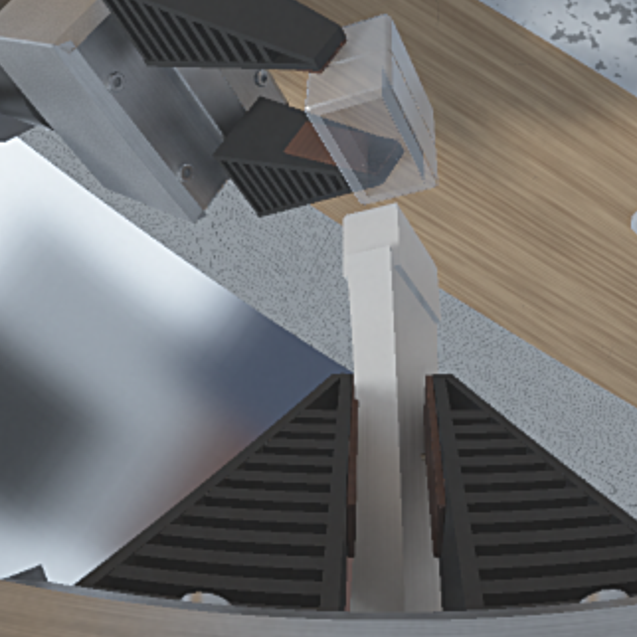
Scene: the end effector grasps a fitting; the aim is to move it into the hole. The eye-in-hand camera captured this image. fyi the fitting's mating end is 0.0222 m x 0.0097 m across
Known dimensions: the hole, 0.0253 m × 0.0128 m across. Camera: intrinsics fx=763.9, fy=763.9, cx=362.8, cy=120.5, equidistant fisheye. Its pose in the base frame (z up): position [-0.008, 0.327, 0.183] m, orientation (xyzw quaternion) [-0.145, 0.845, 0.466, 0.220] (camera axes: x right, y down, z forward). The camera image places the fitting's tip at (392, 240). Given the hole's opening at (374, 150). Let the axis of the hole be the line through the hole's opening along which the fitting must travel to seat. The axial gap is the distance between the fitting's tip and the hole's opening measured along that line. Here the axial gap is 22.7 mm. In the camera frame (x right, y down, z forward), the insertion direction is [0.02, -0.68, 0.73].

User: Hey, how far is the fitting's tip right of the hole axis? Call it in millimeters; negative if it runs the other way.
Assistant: 3

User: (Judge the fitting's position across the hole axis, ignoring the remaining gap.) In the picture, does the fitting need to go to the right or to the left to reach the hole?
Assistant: It needs to go to the left.

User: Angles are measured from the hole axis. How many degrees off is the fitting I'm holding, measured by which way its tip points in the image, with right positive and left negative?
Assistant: -2°

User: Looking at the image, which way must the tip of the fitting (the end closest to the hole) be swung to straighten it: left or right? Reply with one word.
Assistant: right

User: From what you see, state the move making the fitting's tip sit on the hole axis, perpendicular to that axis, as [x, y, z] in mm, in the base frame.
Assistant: [2.9, 0.1, 1.6]

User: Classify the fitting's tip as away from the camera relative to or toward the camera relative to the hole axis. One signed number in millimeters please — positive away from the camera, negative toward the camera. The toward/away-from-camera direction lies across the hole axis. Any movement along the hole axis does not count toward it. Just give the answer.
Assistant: 0

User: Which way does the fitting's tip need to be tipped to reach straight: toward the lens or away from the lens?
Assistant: Away from the lens, by 5°.

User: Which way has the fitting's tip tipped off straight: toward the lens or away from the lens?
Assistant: Toward the lens, by 5°.

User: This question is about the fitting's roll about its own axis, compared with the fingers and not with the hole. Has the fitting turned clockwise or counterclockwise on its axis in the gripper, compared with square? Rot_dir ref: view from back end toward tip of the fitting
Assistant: Counterclockwise

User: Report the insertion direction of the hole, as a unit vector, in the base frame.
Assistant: [0.47, 0.26, -0.84]

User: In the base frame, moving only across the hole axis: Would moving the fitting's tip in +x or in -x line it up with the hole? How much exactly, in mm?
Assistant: 3 mm +x

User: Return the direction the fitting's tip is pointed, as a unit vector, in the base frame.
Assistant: [0.51, 0.19, -0.84]

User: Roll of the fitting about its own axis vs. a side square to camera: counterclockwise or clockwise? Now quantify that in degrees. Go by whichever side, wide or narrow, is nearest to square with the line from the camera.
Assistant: 19° counterclockwise

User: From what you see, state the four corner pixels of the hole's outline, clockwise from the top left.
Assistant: (319, 115), (382, 97), (424, 182), (367, 196)

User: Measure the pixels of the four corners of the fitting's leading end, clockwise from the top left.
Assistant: (345, 215), (396, 202), (434, 262), (388, 273)

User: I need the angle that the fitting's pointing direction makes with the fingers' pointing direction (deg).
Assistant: 32

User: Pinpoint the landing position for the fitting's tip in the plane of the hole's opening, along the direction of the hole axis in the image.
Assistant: (391, 150)

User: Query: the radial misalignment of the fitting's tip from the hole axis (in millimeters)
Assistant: 3
